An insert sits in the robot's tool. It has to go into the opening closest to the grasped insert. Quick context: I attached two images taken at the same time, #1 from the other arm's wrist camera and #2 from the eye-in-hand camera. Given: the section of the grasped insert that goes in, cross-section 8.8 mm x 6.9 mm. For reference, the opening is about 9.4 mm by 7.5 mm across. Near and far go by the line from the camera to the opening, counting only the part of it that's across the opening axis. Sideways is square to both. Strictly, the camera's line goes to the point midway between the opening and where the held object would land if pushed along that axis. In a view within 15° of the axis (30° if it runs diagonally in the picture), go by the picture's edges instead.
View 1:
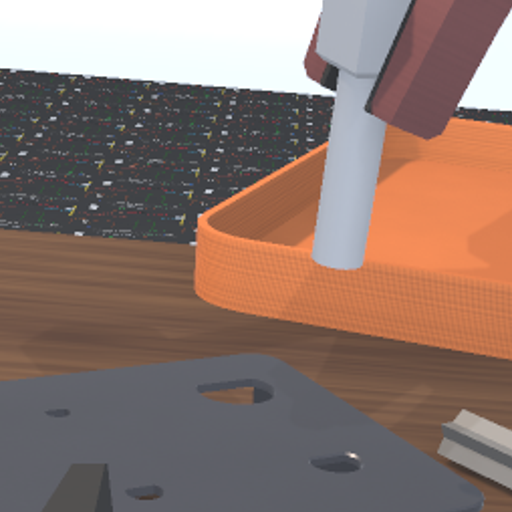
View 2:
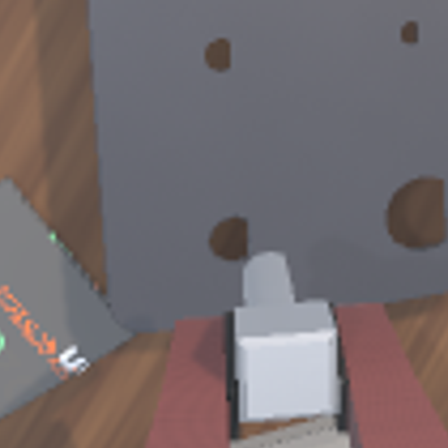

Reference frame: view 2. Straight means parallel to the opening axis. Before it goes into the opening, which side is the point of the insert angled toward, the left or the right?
It's angled toward the right.

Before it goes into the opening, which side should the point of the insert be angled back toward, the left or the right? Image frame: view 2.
It should be angled back toward the left.

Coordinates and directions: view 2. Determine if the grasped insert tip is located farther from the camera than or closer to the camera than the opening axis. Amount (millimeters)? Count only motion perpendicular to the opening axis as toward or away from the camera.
Closer, 2 mm

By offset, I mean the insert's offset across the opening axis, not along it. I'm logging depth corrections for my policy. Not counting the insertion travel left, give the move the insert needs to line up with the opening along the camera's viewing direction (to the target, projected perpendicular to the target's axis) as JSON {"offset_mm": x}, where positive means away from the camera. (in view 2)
{"offset_mm": 2}
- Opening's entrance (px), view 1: (336, 461)
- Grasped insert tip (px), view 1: (337, 259)
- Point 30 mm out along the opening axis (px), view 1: (352, 300)
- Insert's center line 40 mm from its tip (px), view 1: (376, 13)
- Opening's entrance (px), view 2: (234, 240)
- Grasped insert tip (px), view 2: (269, 276)
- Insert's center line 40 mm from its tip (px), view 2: (285, 363)
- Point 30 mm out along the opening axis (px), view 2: (256, 283)
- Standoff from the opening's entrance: 37 mm
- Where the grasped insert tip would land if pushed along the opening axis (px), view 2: (239, 225)
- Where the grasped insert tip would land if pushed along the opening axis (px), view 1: (318, 460)
